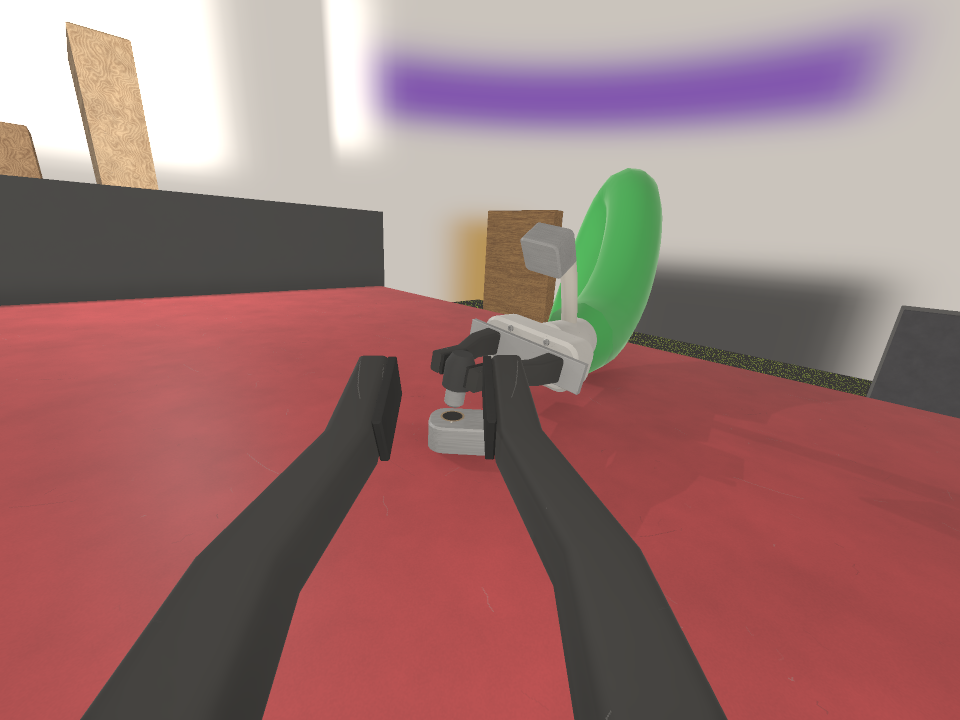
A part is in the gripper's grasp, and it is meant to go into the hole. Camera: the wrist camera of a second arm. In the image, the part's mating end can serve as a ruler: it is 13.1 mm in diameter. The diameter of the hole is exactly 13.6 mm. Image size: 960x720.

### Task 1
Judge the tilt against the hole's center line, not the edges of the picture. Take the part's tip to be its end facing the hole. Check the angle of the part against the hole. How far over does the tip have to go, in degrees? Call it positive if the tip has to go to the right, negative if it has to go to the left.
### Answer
+8°
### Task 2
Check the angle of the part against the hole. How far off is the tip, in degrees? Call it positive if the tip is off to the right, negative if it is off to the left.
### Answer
-8°
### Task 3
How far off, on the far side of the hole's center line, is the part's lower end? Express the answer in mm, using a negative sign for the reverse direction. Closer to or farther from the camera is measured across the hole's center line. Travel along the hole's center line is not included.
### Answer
-0.4
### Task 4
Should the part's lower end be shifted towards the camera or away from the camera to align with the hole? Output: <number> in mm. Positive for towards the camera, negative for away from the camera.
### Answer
-0.4
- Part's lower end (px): (453, 404)
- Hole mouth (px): (452, 415)
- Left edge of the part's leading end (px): (446, 403)
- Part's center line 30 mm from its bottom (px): (460, 363)
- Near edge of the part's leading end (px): (453, 407)
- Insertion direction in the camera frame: [-0.05, 0.95, 0.30]
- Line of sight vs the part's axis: 62°
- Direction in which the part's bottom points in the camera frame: [-0.19, 0.92, 0.35]
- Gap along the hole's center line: 8.7 mm
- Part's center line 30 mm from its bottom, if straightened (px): (454, 361)
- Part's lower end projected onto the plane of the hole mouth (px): (453, 416)
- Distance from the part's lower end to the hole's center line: 0.5 mm
